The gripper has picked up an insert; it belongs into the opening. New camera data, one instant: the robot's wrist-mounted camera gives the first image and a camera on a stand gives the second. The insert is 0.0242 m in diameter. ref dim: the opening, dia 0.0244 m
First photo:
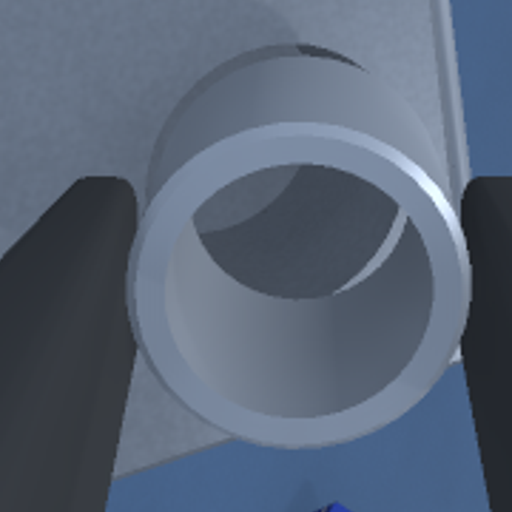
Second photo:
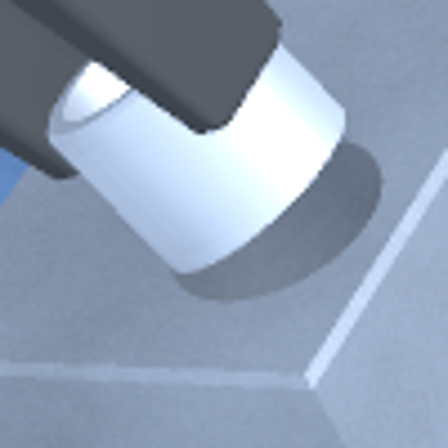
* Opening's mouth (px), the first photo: (281, 180)
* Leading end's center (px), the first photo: (300, 195)
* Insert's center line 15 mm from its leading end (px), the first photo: (299, 264)
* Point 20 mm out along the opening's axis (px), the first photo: (375, 255)
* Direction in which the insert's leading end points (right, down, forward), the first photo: [-0.05, -0.15, 0.99]
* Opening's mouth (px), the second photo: (274, 219)
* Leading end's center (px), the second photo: (257, 188)
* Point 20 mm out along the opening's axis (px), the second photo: (195, 81)
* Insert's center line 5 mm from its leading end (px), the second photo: (225, 155)
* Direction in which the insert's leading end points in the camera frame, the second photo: [0.70, 0.66, 0.26]
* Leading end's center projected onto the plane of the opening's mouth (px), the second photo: (274, 219)
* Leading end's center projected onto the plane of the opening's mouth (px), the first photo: (281, 180)
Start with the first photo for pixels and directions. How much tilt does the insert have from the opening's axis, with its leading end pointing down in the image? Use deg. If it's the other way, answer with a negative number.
-1.4
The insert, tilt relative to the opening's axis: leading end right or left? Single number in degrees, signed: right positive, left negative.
21.1
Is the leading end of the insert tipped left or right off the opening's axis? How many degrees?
Right, 21.1°
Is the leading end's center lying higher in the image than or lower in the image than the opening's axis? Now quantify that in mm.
0.0 mm
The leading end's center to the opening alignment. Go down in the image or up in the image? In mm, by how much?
0.0 mm
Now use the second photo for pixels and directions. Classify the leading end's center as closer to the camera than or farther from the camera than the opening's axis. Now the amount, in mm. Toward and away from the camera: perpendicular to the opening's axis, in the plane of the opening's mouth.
0.0 mm
